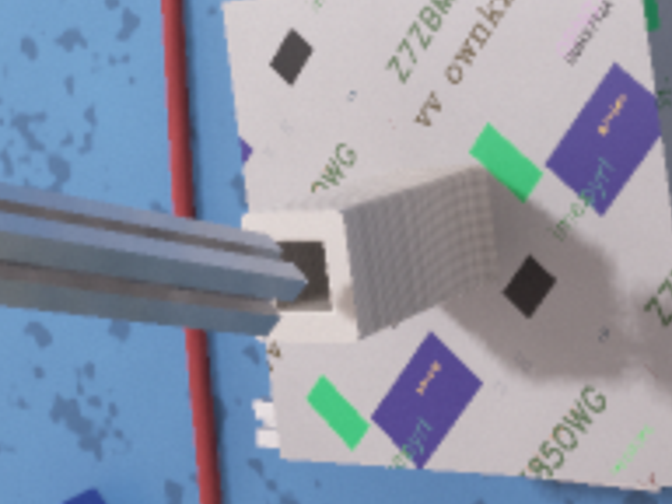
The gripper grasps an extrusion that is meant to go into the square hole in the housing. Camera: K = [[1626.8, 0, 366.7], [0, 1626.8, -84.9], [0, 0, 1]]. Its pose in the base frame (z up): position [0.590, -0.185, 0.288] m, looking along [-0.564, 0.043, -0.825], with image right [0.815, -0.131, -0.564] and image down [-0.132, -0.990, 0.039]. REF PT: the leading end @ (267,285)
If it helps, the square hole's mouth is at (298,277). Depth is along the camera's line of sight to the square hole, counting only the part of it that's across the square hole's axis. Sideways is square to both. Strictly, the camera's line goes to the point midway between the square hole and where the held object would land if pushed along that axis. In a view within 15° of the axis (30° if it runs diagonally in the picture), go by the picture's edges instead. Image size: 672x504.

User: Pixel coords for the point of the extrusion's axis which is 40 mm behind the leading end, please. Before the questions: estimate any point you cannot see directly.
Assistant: (60,252)
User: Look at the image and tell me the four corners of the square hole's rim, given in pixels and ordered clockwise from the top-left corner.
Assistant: (266,243), (321,241), (330,312), (275,311)
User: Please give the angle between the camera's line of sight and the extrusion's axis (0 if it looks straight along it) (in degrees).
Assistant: 39 deg
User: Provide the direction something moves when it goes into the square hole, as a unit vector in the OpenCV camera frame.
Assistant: [0.56, -0.04, 0.82]
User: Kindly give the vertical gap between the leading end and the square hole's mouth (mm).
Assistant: 14 mm
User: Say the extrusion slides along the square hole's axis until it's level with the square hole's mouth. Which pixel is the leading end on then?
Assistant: (327,263)
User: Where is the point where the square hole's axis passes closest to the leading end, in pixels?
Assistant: (237,299)
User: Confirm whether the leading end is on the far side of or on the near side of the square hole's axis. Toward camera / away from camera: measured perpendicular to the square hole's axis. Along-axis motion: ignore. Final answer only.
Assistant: near side
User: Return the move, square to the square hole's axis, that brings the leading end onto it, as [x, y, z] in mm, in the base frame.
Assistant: [-5.8, -2.0, 0.0]
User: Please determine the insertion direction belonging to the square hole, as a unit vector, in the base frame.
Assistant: [0.00, 0.00, -1.00]
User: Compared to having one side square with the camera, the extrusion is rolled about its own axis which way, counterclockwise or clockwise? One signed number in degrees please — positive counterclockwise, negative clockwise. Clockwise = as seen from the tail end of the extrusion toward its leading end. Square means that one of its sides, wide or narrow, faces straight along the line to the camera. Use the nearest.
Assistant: -34
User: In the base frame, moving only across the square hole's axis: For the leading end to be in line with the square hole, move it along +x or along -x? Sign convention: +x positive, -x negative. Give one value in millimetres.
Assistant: -6
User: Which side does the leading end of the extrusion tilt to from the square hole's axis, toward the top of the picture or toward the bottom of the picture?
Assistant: down
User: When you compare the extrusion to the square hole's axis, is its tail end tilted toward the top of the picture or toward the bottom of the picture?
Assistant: up
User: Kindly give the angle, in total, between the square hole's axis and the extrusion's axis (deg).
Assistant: 18 deg
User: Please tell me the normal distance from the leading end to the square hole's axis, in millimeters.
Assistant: 6 mm
